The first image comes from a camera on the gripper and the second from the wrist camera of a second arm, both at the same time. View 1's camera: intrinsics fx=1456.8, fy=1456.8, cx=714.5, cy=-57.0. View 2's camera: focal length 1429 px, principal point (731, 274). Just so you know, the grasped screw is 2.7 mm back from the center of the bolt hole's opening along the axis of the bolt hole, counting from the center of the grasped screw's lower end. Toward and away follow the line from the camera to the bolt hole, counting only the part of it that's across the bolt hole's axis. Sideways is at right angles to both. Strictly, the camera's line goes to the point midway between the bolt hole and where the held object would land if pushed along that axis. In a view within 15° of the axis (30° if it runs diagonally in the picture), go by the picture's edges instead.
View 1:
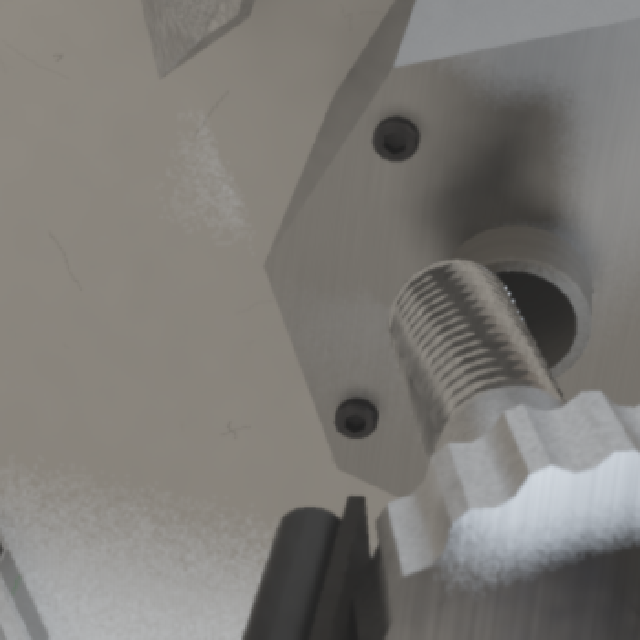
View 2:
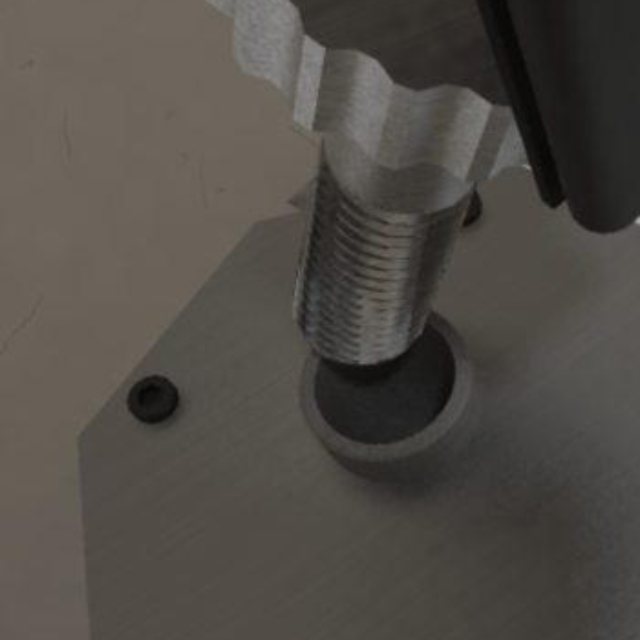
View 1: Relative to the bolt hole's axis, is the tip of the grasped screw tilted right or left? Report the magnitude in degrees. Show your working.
Tip at (449, 315)
50 mm back along its center line: (527, 505)
If it were straight, that would be at (390, 622)
The difference has a component of 117.3 px right
At about 10.39 px/mm, that's 117.3 / 10.39 = 11.3 mm
Its tail end leans asin(11.3 / 50) = 13° that way, so its tip points left
Final answer: Left, 13°
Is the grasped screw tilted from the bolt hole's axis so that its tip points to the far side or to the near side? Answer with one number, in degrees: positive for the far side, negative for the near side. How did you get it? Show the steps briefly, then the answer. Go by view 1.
Tip at (449, 315)
50 mm back along its center line: (527, 505)
If it were straight, that would be at (390, 622)
The difference has a component of 106.2 px to the near side
At about 8.08 px/mm, that's 106.2 / 8.08 = 13.1 mm
Its tail end leans asin(13.1 / 50) = 15° that way, so its tip points to the far side
Final answer: 15
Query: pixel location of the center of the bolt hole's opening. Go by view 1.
(512, 325)
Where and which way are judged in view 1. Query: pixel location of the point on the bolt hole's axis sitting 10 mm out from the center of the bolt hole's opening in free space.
(507, 373)
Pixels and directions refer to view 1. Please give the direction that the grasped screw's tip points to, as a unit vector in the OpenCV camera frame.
[-0.32, -0.13, 0.94]
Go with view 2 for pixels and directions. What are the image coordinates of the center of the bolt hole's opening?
(385, 377)
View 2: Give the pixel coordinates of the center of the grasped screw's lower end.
(359, 308)
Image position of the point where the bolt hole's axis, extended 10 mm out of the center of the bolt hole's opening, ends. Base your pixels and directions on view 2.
(364, 343)
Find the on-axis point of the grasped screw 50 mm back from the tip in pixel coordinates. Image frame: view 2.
(420, 87)
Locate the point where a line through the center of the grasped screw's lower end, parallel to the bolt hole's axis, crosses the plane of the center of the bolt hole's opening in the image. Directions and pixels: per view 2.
(364, 317)
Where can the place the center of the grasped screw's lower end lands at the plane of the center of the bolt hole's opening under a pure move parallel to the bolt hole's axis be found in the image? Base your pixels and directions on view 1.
(451, 303)
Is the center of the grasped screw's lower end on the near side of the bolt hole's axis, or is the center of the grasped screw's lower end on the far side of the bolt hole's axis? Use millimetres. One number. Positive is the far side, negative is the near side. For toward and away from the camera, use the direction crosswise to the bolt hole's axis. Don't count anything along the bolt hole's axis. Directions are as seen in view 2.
8.6
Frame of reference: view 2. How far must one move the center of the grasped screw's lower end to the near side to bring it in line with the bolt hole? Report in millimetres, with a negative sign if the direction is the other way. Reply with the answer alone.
8.6
